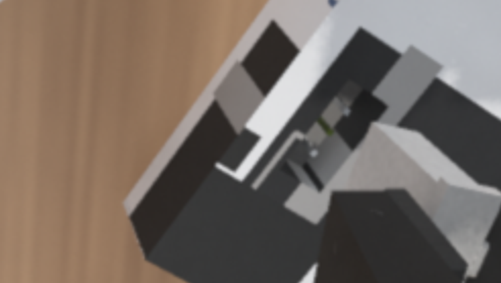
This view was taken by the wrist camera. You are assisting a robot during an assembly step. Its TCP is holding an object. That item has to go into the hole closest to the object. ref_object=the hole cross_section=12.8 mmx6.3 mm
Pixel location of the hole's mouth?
(334, 137)
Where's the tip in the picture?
(372, 177)
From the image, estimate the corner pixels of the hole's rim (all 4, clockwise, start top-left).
(349, 79), (390, 105), (319, 193), (279, 169)
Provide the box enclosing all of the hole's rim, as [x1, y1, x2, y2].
[279, 79, 390, 193]
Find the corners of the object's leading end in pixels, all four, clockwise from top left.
(371, 120), (417, 131), (372, 231), (328, 221)
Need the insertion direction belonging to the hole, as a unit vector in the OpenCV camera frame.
[-0.08, -0.53, 0.84]
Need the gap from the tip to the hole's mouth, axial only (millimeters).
12 mm
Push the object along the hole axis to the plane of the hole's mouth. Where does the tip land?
(338, 135)
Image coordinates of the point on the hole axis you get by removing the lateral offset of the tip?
(366, 179)
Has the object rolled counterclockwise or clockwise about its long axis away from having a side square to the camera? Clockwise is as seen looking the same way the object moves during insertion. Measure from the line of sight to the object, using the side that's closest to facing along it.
counterclockwise
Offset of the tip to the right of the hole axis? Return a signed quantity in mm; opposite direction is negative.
1
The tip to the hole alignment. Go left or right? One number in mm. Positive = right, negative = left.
-1
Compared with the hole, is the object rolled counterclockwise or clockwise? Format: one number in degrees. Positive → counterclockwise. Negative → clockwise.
17
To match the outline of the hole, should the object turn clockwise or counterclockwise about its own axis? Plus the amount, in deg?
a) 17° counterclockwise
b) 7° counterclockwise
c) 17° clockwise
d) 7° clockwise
c
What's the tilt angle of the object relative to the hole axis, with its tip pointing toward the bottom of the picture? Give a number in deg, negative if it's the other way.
2
